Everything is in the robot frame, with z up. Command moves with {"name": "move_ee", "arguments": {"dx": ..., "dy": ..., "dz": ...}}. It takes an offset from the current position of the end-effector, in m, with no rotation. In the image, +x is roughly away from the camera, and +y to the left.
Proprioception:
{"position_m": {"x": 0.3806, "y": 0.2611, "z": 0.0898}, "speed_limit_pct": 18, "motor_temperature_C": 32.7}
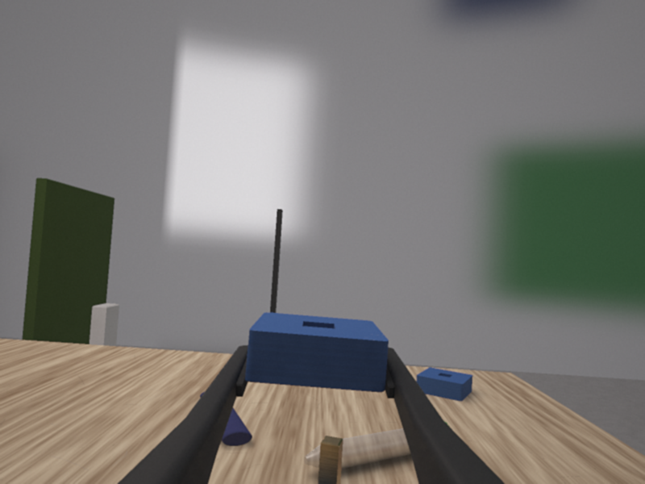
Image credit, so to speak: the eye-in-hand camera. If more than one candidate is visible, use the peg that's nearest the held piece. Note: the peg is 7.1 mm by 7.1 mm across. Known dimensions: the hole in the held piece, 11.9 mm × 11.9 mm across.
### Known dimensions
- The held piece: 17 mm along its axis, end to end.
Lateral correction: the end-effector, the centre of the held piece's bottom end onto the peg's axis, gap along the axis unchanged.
{"name": "move_ee", "arguments": {"dx": 0.0039, "dy": -0.0081, "dz": 0.0000}}
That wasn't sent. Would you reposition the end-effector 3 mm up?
{"name": "move_ee", "arguments": {"dx": 0.0000, "dy": 0.0000, "dz": 0.0030}}
